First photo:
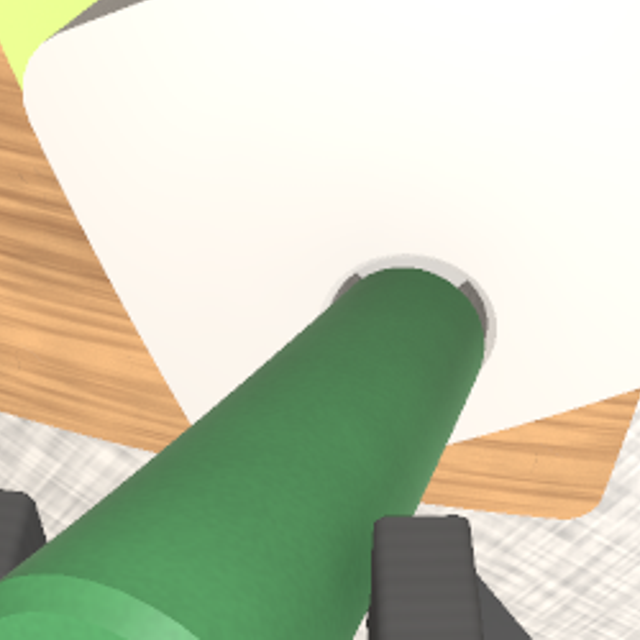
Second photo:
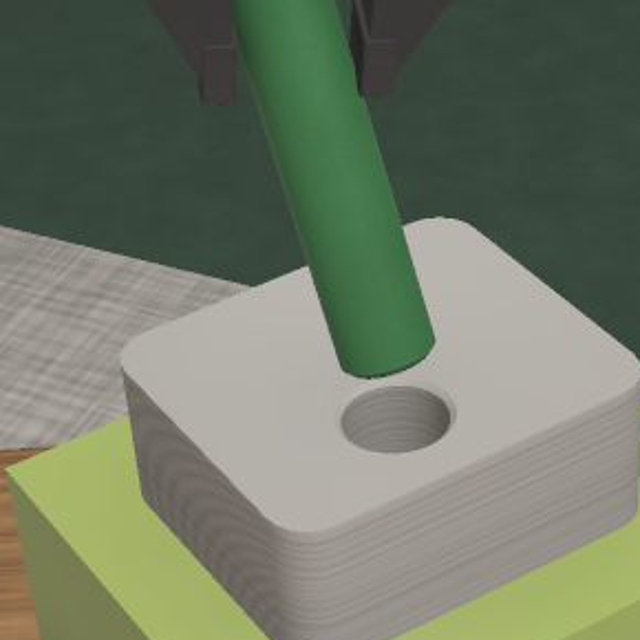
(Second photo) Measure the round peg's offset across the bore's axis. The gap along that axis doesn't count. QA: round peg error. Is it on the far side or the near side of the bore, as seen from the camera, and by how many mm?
Far side, 6.7 mm

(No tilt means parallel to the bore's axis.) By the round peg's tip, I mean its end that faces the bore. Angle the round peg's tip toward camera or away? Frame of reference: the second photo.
away

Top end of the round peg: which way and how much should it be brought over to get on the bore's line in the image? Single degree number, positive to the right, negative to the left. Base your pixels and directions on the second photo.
12°
